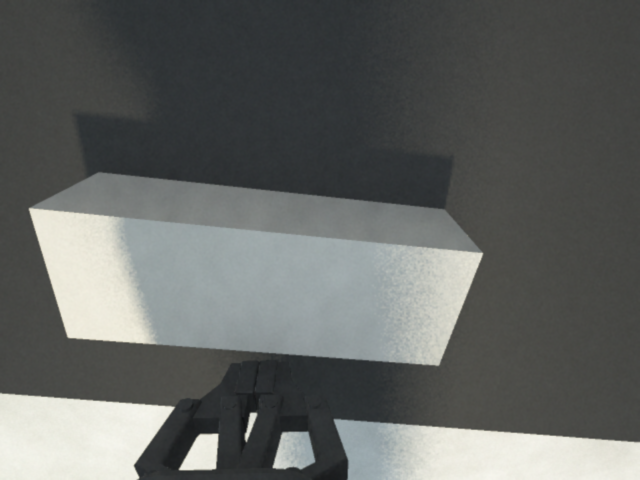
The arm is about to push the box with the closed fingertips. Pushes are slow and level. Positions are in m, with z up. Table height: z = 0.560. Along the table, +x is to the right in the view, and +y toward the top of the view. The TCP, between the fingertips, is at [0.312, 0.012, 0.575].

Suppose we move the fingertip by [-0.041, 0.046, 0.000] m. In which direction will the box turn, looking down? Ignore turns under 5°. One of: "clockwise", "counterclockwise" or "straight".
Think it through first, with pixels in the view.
The push goes from [261, 370] to [129, 276].
In the view, it goes mostly left.
The center of mass is at [269, 269].
The push's line passes below the center of mass.
Pushing left, below the center of mass, turns it clockwise.
Answer: clockwise

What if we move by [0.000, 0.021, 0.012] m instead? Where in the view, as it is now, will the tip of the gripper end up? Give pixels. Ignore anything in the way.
[251, 356]

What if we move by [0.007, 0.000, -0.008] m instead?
[281, 354]

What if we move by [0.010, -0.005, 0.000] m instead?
[284, 378]
